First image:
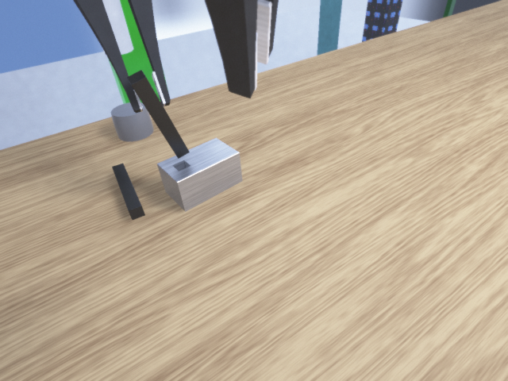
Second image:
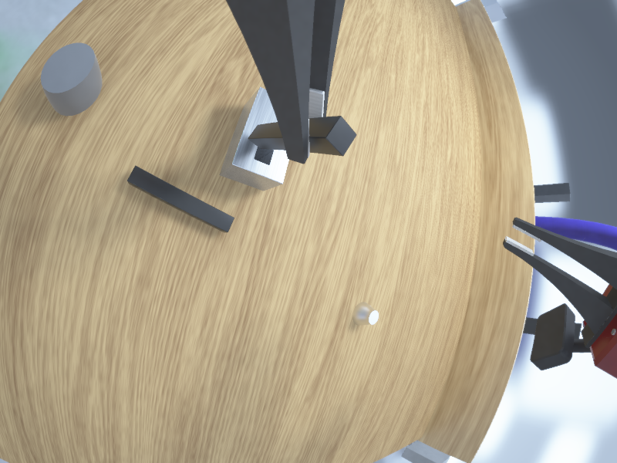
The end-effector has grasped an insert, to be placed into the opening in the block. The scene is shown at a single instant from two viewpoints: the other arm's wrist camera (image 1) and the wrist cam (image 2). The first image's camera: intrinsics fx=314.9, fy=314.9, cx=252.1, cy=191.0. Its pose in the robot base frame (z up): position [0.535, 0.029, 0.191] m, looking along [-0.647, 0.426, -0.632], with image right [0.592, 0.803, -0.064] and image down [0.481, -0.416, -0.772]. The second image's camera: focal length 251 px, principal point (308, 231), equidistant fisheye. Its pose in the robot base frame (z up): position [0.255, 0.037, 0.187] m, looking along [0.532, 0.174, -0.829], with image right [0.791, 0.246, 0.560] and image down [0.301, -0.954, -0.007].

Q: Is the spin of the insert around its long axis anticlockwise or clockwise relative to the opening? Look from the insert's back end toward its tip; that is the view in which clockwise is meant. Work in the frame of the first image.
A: Clockwise
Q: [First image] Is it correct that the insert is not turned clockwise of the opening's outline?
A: No
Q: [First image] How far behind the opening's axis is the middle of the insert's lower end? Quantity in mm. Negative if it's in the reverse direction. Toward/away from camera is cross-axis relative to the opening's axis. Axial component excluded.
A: +11.4
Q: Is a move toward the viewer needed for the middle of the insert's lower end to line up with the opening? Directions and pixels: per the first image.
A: Yes
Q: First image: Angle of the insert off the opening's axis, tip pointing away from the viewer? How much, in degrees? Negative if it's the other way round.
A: +13
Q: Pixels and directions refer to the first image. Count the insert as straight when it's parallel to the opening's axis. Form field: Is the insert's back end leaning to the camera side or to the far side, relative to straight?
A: The back end leans 13° to the camera side.
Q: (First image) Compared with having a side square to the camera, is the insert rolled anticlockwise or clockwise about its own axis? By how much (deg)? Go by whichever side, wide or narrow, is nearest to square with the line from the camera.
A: Unclear from this view: probably between 28° clockwise and 5° anticlockwise. I'd look again from closer, or from another side.
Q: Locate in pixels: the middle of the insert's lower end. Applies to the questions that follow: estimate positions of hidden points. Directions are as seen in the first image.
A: (181, 151)
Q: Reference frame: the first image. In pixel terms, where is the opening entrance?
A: (181, 165)
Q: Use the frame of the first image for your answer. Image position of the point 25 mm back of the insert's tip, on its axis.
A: (170, 132)
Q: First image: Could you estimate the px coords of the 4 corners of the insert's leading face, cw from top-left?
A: (173, 151), (185, 144), (189, 152), (178, 158)
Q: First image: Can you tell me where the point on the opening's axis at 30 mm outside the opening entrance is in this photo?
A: (174, 136)
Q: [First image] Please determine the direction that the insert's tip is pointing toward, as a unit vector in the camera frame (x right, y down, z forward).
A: [0.22, 0.55, 0.81]
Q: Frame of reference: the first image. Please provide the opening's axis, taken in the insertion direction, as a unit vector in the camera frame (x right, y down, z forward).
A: [0.06, 0.77, 0.63]
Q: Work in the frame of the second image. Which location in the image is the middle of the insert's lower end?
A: (259, 136)
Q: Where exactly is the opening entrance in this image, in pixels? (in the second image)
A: (264, 154)
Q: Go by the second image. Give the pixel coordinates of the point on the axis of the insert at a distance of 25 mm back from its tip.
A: (276, 136)
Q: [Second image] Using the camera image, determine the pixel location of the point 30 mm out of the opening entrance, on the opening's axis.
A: (285, 140)
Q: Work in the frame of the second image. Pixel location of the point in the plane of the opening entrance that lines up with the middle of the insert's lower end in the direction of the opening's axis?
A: (255, 140)
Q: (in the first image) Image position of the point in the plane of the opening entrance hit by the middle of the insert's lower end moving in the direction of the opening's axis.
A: (183, 158)
